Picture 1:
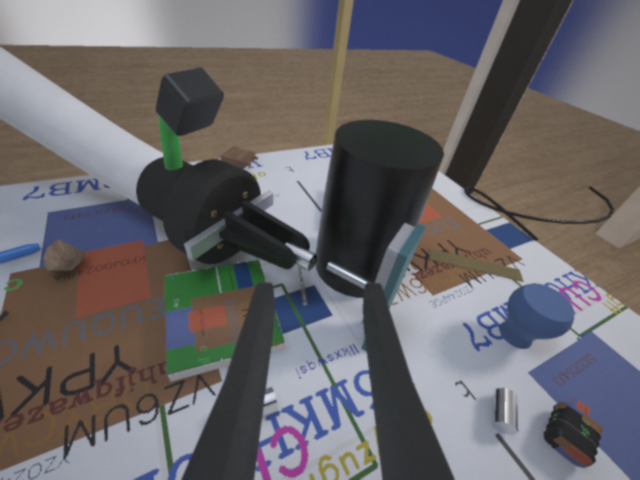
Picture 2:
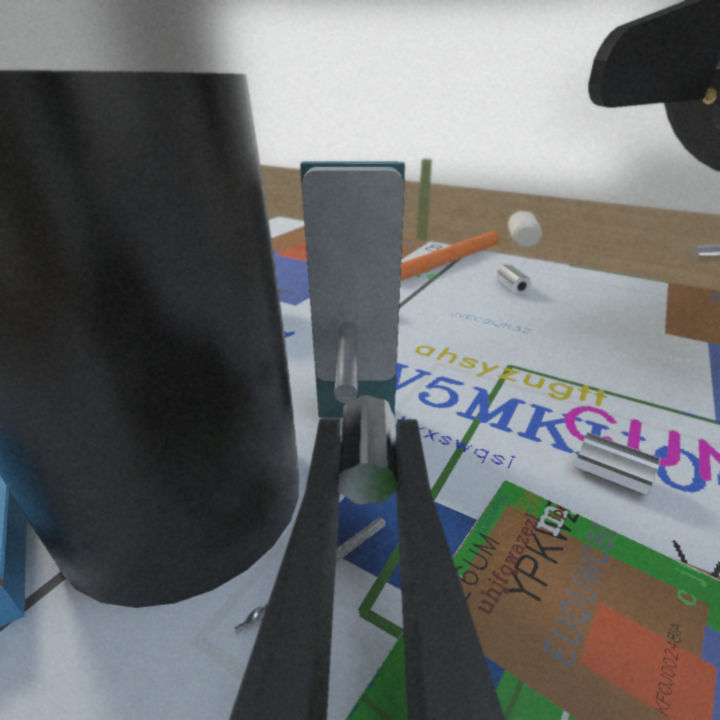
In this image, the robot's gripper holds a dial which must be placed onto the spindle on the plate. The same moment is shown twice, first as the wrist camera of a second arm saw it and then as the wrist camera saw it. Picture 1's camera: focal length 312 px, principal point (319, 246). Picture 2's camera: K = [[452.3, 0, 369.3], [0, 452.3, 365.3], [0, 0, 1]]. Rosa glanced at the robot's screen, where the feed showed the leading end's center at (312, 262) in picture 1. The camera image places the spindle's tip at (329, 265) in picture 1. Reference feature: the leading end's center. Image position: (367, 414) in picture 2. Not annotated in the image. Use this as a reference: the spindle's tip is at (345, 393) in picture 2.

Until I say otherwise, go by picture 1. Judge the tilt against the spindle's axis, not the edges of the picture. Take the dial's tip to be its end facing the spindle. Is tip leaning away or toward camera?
toward
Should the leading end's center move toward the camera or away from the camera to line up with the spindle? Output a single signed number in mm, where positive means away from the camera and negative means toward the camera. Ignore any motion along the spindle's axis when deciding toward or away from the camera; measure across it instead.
4.6
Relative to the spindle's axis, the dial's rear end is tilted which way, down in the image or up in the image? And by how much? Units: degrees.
1° down
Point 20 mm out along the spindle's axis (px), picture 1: (306, 253)
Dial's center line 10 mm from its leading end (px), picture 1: (301, 257)
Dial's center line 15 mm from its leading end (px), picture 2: (367, 455)
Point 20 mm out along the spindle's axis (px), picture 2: (343, 439)
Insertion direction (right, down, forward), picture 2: [-0.02, -0.53, 0.84]
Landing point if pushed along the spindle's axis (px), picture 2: (367, 391)
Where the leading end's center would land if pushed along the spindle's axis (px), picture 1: (324, 269)
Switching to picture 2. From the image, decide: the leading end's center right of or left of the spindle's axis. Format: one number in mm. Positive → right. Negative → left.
6.2
